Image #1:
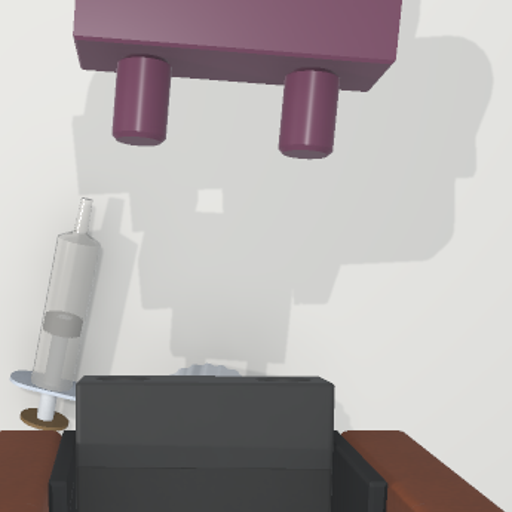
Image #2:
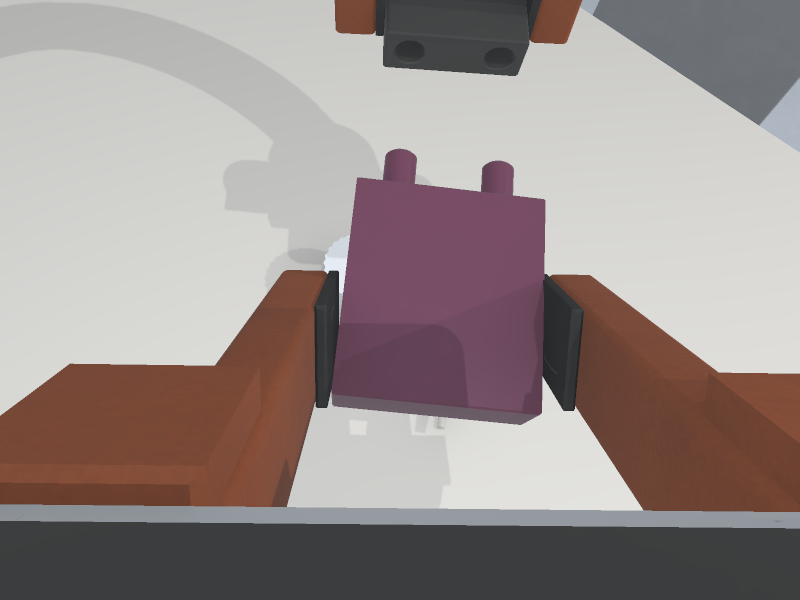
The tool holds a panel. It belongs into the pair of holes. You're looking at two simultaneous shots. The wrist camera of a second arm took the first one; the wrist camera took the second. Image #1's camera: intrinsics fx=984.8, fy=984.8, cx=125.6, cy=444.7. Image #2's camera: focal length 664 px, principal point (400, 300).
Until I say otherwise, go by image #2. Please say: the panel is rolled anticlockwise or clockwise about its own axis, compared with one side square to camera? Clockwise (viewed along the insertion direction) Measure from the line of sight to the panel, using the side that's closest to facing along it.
Clockwise
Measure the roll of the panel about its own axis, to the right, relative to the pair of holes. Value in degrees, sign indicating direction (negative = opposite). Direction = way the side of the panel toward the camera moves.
-1
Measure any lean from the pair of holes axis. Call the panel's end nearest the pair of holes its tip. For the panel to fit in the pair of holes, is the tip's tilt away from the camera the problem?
No
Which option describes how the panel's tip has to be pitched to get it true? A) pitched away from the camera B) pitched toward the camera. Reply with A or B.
A
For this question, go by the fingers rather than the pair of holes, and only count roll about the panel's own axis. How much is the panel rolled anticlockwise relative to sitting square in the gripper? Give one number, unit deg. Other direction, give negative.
-4
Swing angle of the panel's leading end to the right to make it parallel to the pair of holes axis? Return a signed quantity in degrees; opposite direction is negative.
-5
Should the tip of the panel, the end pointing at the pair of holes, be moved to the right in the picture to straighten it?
No
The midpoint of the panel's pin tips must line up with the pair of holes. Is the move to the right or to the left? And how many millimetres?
2 mm right
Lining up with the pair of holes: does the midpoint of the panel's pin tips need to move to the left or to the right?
Right
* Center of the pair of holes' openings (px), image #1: (202, 379)
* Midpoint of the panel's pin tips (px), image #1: (221, 148)
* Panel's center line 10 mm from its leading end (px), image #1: (228, 70)
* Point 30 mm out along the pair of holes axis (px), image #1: (206, 155)
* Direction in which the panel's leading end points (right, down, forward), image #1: [-0.08, 0.99, 0.10]
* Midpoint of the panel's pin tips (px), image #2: (449, 161)
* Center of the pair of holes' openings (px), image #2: (454, 55)
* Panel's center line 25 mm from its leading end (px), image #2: (442, 263)
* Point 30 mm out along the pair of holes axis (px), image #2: (457, 160)
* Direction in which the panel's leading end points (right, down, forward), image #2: [0.09, -0.94, 0.32]
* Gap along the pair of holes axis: 31 mm
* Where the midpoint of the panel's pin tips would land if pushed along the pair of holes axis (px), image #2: (447, 53)
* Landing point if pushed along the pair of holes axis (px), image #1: (217, 379)
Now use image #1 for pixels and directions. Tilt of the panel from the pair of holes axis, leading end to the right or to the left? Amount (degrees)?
4 deg left
